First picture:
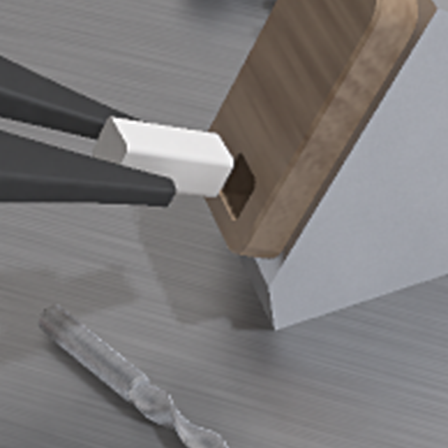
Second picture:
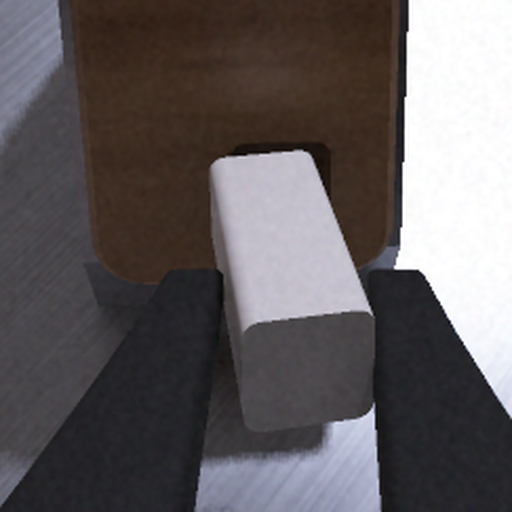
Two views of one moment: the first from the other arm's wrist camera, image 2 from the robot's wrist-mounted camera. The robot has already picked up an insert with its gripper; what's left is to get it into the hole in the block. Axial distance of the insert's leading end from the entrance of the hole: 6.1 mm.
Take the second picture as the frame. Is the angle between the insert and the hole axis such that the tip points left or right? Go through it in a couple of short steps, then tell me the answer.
Tip at (262, 200)
20 mm back along its center line: (296, 323)
If it were straight, that would be at (272, 325)
The difference has a component of 23.6 px right
At about 12.16 px/mm, that's 23.6 / 12.16 = 1.9 mm
Its back end leans asin(1.9 / 20) = 5° that way, so its tip points left
=> Left
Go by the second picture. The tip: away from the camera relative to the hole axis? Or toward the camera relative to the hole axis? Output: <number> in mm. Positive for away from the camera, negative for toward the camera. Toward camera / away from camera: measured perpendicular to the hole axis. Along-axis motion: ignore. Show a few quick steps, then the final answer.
The second picture: tip at (262, 200), hole at (281, 190)
The first picture: tip at (214, 165), hole at (237, 186)
Let g be the gap along the axis, d the offset away from the second picture's camera, and s the offset to the right in the second picture
s ≈ -2.0 mm
In the second picture it looks 0.7 mm out along the axis: 0.51 g + 0.86 d + 0.02 s = 0.7
In the first picture it looks 5.4 mm out along the axis: 0.85 g + 0.27 d - 0.45 s = 5.4
Solving: g = 6.2 mm, d = -2.8 mm
=> -2.8
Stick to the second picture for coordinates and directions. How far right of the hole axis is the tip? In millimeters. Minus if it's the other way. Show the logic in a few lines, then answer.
Tip at (262, 200), hole at (281, 190)
Gap along the axis ≈ 6.1 mm
Pushed straight in, it lands at (260, 170)
Its miss has a component of 19.1 px left
Scale that way ≈ 9.44 px/mm
Offset = 19.1 / 9.44 = 2.0 mm
=> -2.0
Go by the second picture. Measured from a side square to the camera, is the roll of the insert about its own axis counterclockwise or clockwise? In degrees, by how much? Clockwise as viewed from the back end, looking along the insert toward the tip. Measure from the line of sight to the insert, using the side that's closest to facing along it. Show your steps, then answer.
Across its tip, its midline runs from (210, 205) to (313, 195)
Square to the camera, that would run from (212, 214) to (312, 185)
So it's rolled about 12° clockwise
=> Clockwise, 12°
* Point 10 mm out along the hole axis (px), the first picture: (197, 178)
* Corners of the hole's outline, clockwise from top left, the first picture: (239, 151), (256, 183), (234, 221), (218, 189)
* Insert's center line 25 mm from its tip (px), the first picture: (114, 151)
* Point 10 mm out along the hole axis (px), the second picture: (287, 242)
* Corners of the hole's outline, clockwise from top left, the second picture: (229, 147), (331, 143), (331, 231), (232, 236)
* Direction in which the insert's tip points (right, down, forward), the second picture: [-0.19, -0.35, 0.92]
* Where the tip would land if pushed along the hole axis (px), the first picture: (239, 170)
